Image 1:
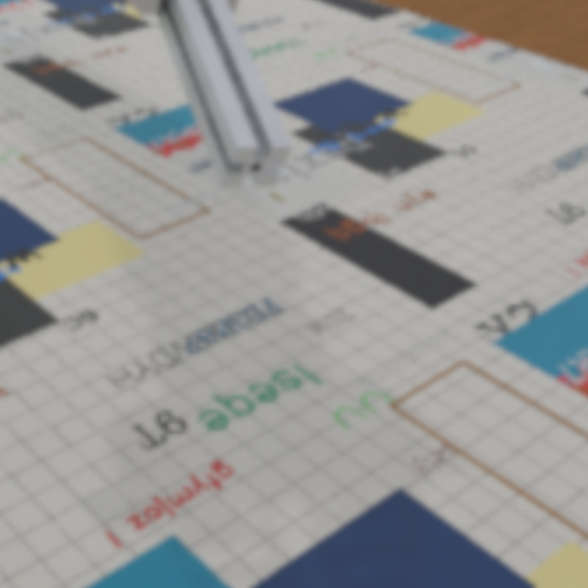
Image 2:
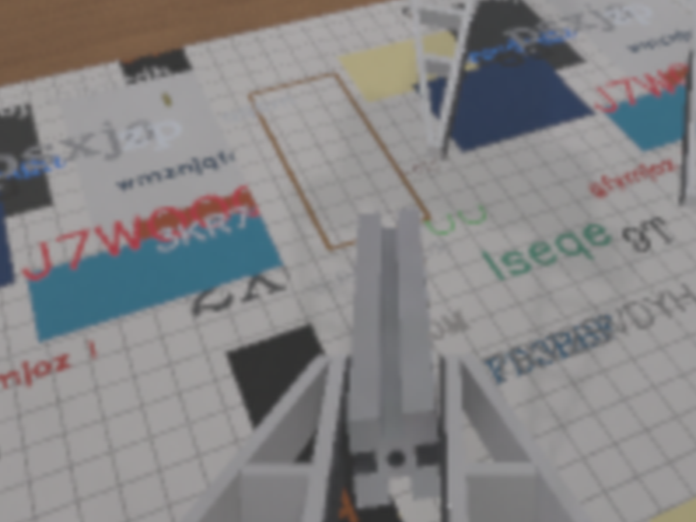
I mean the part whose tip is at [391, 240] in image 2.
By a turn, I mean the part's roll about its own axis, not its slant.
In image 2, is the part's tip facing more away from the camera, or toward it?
away
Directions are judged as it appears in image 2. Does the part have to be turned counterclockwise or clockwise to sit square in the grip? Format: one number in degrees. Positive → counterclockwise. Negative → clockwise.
-6
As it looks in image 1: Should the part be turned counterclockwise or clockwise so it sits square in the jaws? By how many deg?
6° counterclockwise
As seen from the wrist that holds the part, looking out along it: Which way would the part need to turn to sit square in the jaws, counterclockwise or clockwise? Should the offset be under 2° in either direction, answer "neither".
clockwise
